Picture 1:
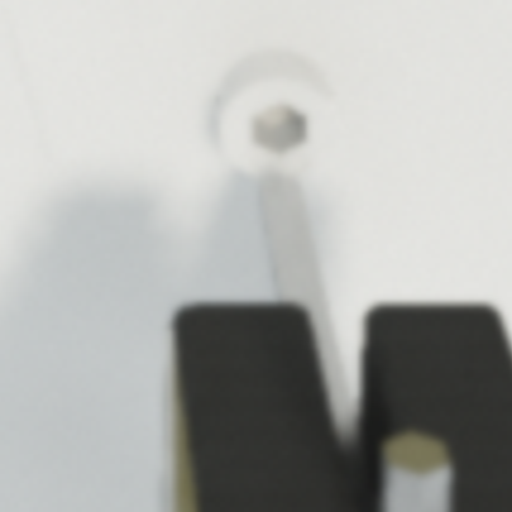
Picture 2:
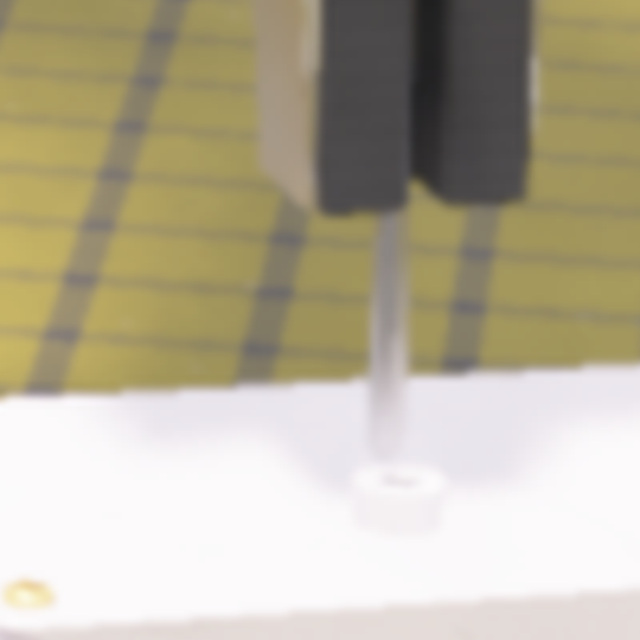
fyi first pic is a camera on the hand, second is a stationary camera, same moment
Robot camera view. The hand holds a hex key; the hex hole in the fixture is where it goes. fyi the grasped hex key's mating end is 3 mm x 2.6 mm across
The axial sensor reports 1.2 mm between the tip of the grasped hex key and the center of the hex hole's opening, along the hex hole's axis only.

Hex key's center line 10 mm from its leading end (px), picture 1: (299, 284)
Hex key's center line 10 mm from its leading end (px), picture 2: (388, 334)
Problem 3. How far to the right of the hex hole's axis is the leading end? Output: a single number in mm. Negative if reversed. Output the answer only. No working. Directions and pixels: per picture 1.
-0.6
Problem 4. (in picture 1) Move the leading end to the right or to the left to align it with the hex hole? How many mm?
Right, 0.6 mm
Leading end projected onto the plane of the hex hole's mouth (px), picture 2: (385, 466)
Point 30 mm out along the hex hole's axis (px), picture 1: (326, 447)
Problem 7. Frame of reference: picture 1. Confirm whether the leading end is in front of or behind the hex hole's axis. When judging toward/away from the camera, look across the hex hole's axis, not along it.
Behind
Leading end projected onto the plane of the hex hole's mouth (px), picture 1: (276, 179)
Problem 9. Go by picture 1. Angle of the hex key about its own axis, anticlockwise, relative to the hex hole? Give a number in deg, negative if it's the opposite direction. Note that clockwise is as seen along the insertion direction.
-1.3
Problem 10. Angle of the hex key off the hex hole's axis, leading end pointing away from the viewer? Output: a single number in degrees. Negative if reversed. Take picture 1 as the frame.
0.3
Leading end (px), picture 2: (385, 452)
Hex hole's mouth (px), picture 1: (278, 130)
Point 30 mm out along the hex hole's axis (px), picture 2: (421, 121)
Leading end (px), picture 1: (278, 189)
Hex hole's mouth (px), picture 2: (399, 480)
